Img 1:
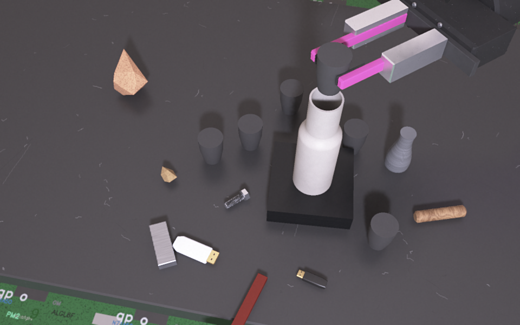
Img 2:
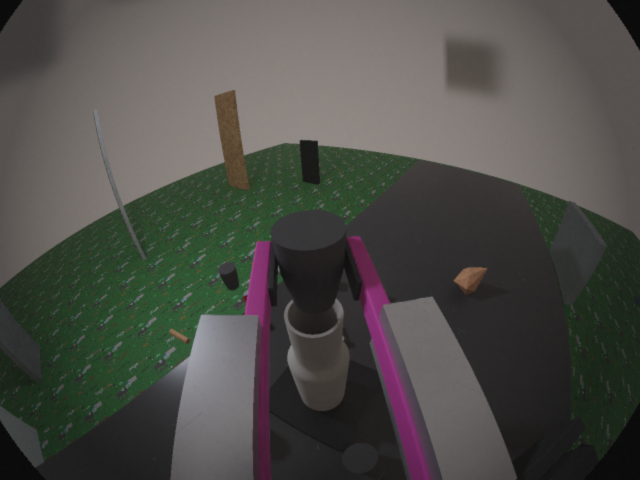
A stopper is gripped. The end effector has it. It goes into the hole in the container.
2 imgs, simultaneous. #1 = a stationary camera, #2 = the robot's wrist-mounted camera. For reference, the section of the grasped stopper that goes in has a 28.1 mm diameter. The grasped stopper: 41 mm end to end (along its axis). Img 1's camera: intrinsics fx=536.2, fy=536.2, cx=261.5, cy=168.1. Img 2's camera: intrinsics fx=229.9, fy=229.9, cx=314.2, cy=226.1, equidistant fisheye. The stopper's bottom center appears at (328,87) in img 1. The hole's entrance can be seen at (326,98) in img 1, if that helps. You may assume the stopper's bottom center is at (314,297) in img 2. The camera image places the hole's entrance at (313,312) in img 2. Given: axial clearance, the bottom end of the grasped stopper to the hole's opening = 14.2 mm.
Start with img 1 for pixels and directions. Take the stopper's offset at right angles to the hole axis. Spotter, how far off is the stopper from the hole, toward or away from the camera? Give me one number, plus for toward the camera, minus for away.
-2 mm
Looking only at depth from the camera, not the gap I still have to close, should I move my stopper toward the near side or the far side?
Toward the near side.
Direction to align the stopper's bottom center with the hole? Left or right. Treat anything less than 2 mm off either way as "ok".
ok
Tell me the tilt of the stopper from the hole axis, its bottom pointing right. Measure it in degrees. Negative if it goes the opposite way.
0
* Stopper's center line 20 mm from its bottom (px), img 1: (331,71)
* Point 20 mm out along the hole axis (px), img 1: (329,84)
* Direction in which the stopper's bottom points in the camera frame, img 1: [-0.02, 0.55, 0.84]
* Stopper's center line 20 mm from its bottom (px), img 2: (311,267)
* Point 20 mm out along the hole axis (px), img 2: (311,288)
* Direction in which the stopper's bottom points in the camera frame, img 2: [0.06, 0.86, 0.51]
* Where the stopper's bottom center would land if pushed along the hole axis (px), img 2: (316,314)
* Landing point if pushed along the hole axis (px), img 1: (327,97)
